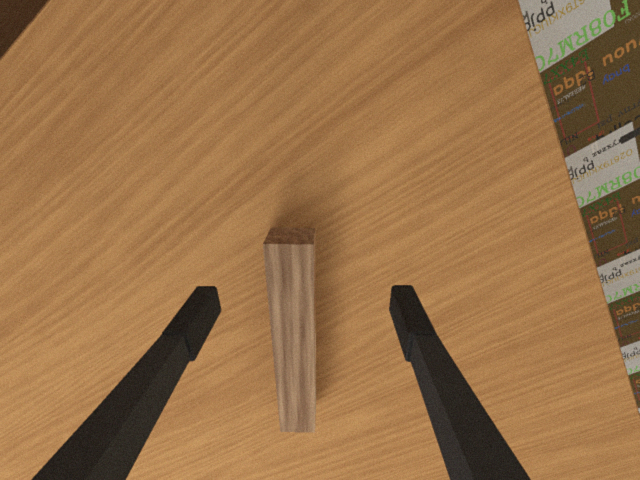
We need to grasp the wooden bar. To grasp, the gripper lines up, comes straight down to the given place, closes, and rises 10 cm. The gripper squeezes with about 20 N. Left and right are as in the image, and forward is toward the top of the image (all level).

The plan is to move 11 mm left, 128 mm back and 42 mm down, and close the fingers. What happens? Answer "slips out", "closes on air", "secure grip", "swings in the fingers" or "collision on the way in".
secure grip

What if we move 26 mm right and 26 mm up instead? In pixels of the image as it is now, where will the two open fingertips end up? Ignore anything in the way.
(268, 347) and (485, 347)

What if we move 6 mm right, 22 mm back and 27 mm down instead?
(253, 301) and (385, 301)

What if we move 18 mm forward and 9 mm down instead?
(220, 253) and (389, 252)

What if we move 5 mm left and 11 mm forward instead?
(203, 276) and (379, 276)
